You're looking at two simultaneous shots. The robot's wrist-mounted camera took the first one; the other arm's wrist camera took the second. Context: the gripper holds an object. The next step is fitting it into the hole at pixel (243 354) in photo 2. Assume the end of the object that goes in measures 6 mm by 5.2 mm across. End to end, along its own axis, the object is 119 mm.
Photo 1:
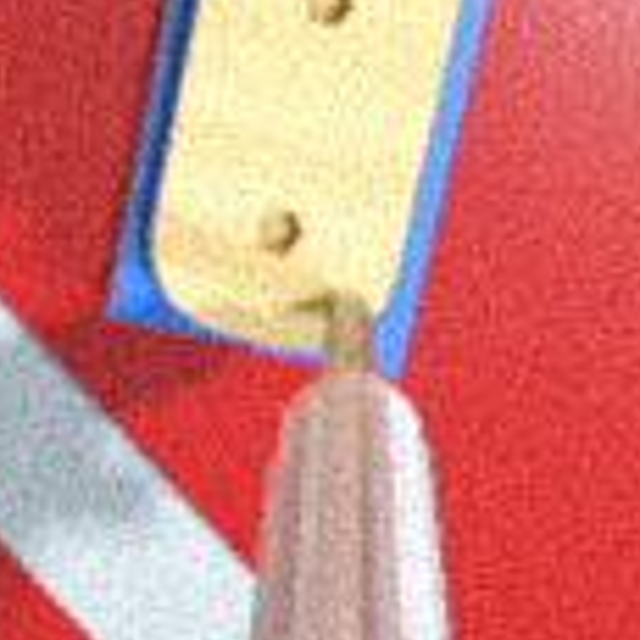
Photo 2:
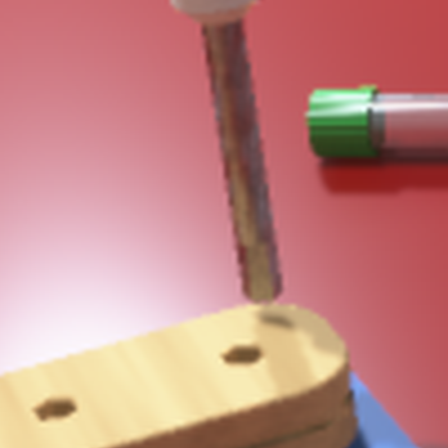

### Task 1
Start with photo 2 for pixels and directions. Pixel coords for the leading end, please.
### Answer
[263, 295]
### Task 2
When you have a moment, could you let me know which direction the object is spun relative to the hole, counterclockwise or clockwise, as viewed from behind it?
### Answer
Counterclockwise
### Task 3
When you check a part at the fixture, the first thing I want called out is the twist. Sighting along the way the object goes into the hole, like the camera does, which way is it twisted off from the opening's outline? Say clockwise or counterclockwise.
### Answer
counterclockwise
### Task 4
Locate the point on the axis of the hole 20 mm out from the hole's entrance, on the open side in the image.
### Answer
[223, 231]
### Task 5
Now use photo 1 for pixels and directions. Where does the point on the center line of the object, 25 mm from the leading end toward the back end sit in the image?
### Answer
[349, 372]
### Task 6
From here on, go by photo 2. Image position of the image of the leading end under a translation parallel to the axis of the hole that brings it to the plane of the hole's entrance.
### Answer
[266, 311]
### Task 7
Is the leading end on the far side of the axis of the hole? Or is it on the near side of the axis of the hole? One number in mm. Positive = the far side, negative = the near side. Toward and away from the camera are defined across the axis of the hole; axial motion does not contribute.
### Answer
12.2
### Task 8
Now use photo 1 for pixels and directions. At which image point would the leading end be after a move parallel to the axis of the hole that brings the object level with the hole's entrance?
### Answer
[350, 307]
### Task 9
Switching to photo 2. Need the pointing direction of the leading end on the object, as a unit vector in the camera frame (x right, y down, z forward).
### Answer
[0.16, 0.89, 0.42]
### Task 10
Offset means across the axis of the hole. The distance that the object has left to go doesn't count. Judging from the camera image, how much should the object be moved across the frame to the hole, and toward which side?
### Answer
4.4 mm toward the left
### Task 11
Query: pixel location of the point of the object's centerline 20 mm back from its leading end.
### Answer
[245, 174]
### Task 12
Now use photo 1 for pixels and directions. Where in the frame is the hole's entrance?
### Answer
[277, 231]
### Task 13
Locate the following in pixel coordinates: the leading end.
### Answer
[350, 313]
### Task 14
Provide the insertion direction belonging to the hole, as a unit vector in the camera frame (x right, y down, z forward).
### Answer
[-0.01, -0.23, 0.97]
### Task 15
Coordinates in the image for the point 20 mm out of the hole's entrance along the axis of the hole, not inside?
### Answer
[270, 269]
